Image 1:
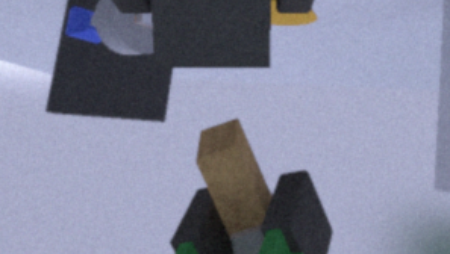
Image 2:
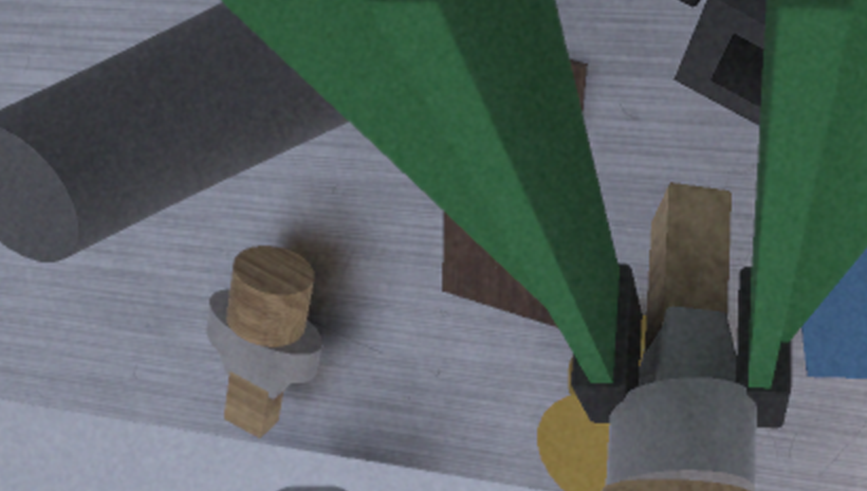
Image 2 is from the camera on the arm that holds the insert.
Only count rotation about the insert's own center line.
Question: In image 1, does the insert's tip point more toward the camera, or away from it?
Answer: toward
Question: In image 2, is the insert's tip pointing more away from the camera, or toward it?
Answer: away
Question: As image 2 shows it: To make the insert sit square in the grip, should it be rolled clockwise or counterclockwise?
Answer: counterclockwise
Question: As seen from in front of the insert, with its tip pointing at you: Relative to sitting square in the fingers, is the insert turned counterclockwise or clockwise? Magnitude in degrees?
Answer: 15° counterclockwise
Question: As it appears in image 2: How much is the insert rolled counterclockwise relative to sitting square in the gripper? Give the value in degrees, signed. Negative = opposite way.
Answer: -15
